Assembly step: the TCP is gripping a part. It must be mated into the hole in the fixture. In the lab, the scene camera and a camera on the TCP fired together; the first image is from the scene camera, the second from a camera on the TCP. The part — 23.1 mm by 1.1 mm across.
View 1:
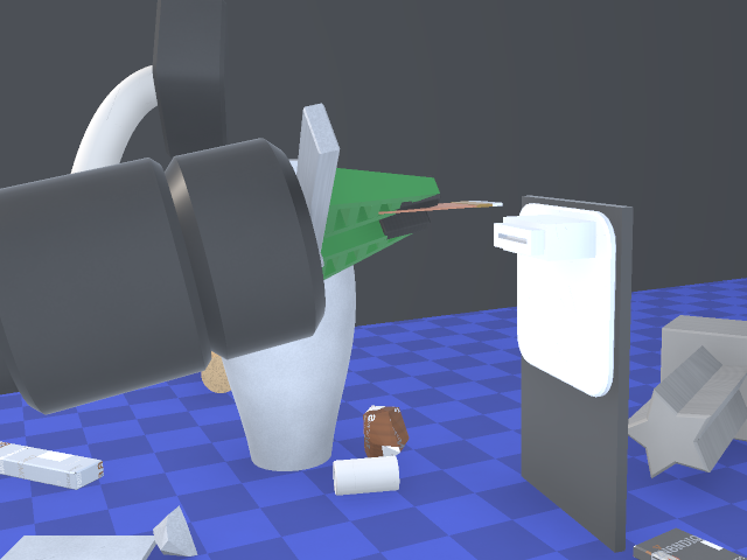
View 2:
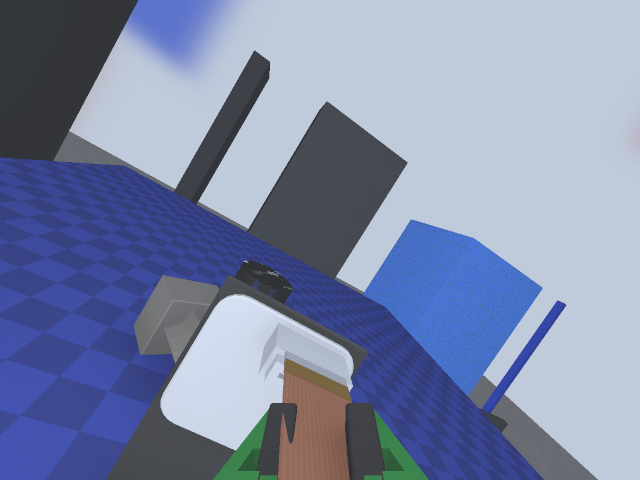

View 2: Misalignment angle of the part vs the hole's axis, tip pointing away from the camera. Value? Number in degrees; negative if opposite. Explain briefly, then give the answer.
If it were straight, the part would be seen about 34° from end-on
It's seen about 35° from end-on
Its tail end leans 35 - 34 = 1° further from the camera, so its tip points nearer to the camera
Answer: -1
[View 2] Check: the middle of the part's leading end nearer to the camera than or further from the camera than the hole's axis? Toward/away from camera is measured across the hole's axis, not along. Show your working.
View 2: tip at [315, 366], hole at [307, 389]
View 1: tip at [488, 203], hole at [511, 238]
Let g be the gap along the axis, d the offset away from view 2's camera, and s the offset to the right in view 2
s ≈ 3.7 mm
In view 2 it looks -6.5 mm out along the axis: 0.61 g + 0.79 d - 0.02 s = -6.5
In view 1 it looks 7.5 mm out along the axis: 0.9 g - 0.21 d - 0.38 s = 7.5
Solving: g = 6.8 mm, d = -13.4 mm
Answer: Nearer
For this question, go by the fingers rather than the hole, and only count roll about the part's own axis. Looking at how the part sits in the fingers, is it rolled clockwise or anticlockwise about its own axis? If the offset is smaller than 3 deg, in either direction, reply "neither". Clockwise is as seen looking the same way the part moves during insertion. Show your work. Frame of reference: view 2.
Across its tip, its midline runs from [285, 351] to [344, 380]
Square in the fingers, that would run from [281, 368] to [349, 364]
So it's rolled about 31° clockwise
Answer: Clockwise
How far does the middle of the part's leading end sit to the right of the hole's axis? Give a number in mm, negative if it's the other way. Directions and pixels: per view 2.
3.7
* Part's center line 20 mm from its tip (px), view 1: [437, 206]
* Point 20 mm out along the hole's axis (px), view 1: [460, 242]
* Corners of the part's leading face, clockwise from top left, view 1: [475, 200], [502, 202], [502, 205], [475, 203]
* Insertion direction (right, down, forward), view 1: [0.96, -0.07, 0.28]
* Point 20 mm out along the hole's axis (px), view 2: [309, 437]
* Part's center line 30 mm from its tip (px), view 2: [325, 450]
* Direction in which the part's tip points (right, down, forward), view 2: [-0.10, -0.16, 0.98]
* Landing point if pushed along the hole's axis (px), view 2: [314, 354]
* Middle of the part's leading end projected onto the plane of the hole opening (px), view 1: [505, 202]
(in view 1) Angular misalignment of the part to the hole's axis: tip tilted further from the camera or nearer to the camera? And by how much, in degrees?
Further, 1 deg
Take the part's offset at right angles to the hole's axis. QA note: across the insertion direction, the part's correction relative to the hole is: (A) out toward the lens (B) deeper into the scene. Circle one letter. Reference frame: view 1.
A
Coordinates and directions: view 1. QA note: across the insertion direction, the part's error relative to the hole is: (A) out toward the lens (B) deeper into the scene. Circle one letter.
B
